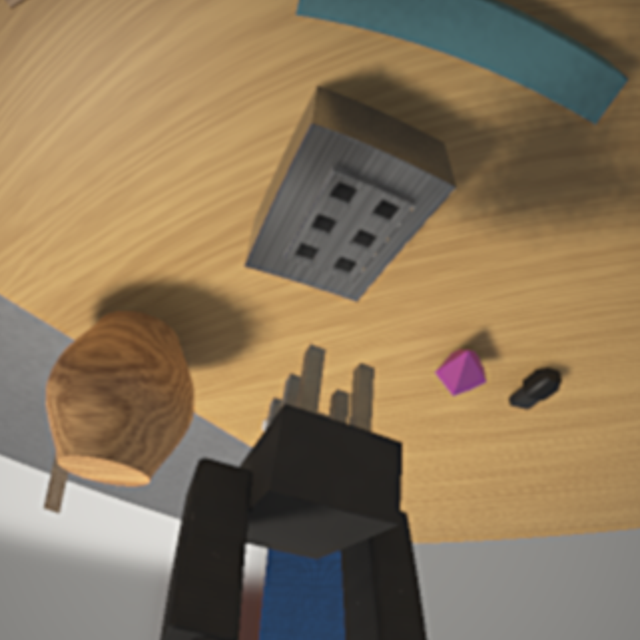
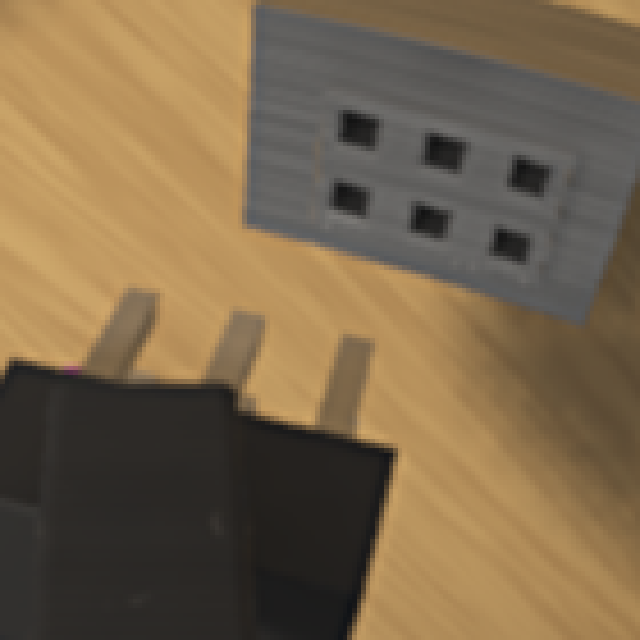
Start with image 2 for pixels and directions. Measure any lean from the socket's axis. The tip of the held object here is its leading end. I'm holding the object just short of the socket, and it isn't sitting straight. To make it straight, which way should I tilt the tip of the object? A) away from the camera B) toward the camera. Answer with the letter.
B

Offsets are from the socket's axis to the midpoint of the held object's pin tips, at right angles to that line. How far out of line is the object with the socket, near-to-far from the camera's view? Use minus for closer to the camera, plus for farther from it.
+3.1 mm

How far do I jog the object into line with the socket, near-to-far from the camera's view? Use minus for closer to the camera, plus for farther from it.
-3.1 mm

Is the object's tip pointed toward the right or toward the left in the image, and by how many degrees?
Toward the left, 4°

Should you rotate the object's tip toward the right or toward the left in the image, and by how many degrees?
Toward the right, 4°

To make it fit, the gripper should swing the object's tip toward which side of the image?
Right

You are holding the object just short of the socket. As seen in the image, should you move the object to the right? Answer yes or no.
Yes
